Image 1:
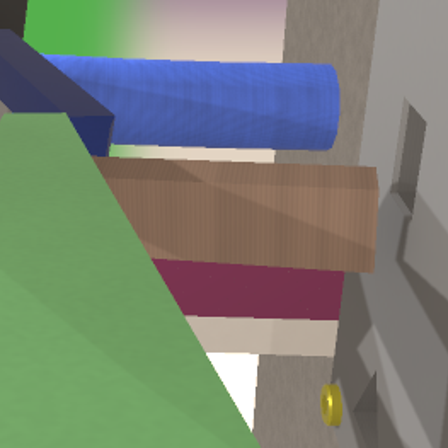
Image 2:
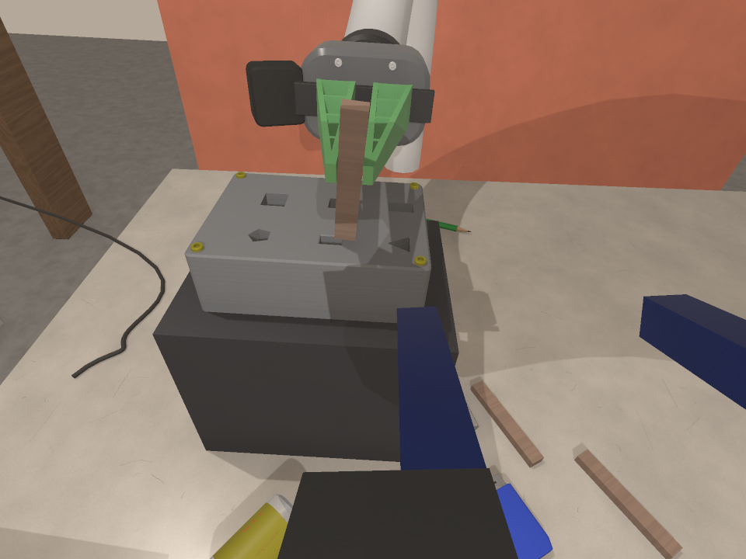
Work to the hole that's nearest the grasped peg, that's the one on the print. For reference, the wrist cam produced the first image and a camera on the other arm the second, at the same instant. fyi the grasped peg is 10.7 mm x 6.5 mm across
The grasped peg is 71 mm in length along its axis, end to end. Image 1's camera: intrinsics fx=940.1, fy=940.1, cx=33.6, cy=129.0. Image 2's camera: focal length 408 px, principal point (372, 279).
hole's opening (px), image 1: (407, 160)
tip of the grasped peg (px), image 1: (375, 219)
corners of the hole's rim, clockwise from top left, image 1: (404, 102), (424, 125), (410, 219), (391, 191)
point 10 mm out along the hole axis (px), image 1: (318, 158)
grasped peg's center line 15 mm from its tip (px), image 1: (244, 212)
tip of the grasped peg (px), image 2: (345, 235)
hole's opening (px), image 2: (330, 239)
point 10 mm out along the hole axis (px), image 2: (330, 223)
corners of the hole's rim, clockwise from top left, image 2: (320, 234), (342, 236), (341, 244), (318, 243)
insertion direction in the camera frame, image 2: [-0.05, 0.75, 0.66]
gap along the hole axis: 2.9 mm
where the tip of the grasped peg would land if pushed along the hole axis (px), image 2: (345, 239)
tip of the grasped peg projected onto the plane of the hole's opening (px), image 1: (400, 220)

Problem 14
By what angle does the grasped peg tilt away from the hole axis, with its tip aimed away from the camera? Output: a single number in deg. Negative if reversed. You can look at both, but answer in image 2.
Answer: +12

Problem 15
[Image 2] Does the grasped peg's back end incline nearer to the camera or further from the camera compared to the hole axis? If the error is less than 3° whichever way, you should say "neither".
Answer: nearer

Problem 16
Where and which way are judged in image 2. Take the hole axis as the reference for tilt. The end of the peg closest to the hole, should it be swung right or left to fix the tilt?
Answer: It should be swung right.

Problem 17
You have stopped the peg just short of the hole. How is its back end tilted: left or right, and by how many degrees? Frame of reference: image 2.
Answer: Right, 3°

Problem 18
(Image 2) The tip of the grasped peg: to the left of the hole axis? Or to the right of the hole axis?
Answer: right

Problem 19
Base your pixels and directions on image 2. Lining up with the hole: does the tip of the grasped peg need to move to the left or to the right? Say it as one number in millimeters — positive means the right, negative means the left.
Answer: -7.4

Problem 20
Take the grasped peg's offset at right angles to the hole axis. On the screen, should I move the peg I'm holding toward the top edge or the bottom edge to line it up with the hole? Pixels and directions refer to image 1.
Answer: top

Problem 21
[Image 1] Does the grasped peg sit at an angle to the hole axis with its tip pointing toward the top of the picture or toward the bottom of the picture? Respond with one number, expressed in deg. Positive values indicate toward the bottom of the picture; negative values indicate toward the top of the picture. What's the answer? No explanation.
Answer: +1
